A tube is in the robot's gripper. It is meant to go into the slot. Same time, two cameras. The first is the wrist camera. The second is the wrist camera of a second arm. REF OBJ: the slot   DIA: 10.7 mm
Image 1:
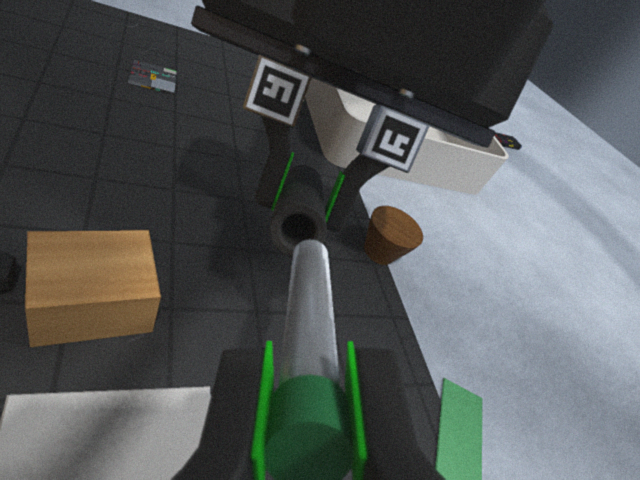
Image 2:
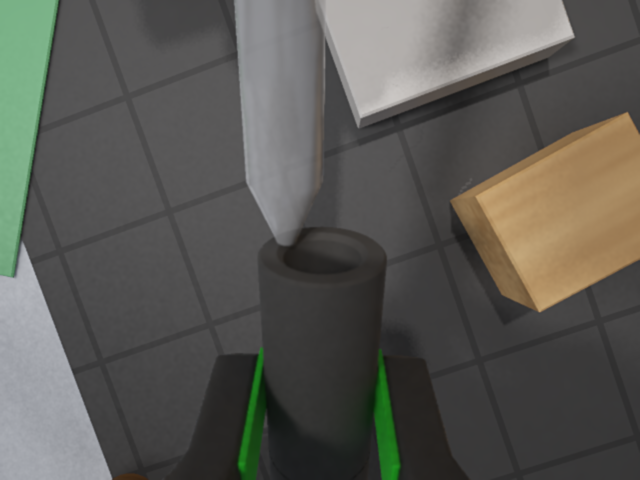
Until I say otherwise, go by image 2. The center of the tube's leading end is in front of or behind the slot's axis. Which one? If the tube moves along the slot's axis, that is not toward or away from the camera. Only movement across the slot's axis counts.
behind
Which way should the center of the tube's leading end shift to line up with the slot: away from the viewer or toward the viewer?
toward
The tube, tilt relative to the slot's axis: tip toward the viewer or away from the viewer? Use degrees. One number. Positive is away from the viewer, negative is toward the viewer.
0
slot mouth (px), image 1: (298,231)
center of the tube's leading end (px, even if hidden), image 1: (310,244)
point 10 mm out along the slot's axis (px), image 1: (296,243)
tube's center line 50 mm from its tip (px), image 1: (309,335)
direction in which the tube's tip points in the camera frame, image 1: [-0.02, -0.35, 0.94]
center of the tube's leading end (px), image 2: (286,241)
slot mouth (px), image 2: (322,251)
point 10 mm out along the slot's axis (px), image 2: (323,180)
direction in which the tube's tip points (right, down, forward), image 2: [-0.01, 0.90, 0.43]
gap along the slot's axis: 0 mm
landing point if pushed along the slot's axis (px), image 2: (286,242)
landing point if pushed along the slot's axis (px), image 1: (310,244)
